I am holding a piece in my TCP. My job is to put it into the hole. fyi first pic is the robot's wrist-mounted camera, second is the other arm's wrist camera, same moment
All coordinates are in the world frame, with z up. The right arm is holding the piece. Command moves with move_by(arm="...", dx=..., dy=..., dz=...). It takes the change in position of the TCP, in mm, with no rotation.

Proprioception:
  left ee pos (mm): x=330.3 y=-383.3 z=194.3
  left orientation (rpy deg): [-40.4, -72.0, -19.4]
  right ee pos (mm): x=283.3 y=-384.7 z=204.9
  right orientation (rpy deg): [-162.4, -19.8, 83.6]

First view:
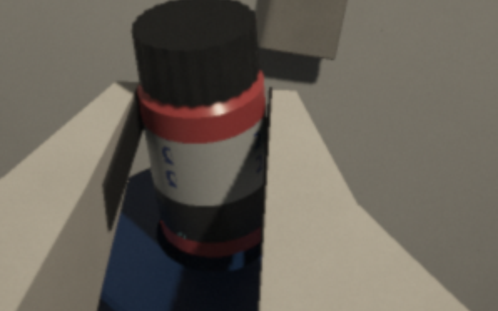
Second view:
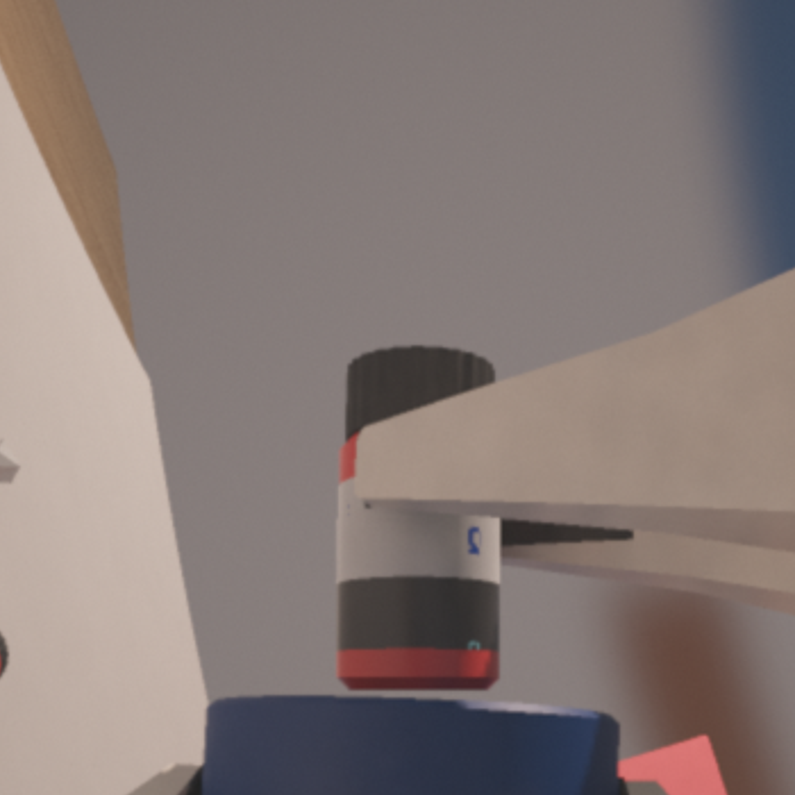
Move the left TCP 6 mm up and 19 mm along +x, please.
move_by(arm="left", dx=19.0, dy=0.0, dz=6.0)
